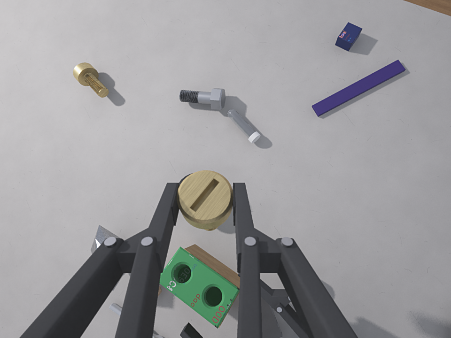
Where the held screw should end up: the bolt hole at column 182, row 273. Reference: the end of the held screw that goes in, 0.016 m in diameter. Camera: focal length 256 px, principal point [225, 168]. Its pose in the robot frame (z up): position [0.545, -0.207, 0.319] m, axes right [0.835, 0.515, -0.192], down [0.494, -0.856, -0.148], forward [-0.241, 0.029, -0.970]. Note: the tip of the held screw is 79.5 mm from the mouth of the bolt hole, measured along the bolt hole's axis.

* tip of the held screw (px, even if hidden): [209, 220]
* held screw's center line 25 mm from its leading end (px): [207, 210]
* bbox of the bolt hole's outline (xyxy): [173, 263, 191, 283]
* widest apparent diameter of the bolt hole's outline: 20 px
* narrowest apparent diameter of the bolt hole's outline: 18 px
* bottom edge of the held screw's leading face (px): [209, 230]
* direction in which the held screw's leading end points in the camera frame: [0.00, 0.44, 0.90]
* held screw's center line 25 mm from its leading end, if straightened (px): [207, 210]
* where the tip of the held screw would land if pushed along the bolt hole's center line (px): [214, 240]
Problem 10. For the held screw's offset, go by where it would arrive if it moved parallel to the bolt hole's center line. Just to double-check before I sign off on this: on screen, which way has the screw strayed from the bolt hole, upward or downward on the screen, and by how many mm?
Upward, 30.0 mm
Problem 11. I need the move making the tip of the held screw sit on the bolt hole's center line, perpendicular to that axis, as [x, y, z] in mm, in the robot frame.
[-8.5, -38.9, 14.5]
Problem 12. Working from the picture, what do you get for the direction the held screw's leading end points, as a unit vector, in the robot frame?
[0.00, -0.35, -0.94]
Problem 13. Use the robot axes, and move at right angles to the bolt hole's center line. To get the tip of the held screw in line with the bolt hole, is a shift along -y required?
yes
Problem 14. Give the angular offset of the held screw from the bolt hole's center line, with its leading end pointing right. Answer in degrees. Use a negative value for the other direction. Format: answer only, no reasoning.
0
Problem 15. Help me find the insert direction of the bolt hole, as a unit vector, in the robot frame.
[0.00, -0.35, -0.94]
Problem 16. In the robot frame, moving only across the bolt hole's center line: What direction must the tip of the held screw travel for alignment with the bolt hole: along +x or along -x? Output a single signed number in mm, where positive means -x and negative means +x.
8.5
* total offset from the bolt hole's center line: 42.4 mm
